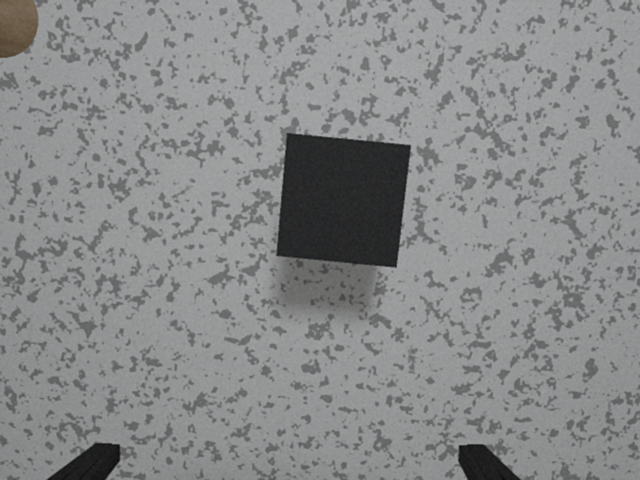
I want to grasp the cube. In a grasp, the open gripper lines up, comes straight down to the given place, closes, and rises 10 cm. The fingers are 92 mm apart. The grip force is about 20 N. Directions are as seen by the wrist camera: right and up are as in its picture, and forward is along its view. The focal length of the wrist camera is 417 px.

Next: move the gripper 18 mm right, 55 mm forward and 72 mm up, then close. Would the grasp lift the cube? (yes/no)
no

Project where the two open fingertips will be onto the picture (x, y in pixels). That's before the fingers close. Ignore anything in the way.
[229, 205] and [457, 204]

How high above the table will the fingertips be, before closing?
61 mm

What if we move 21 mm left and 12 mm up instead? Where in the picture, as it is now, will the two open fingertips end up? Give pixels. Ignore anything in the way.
[45, 408] and [381, 409]

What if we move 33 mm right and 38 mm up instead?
[241, 313] and [579, 313]

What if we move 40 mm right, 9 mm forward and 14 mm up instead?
[269, 387] and [583, 388]

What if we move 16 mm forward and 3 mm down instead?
[144, 436] and [441, 437]

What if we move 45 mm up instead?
[121, 287] and [457, 287]

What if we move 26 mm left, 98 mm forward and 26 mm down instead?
[161, 405] and [341, 406]

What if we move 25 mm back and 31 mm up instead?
[66, 363] and [495, 363]
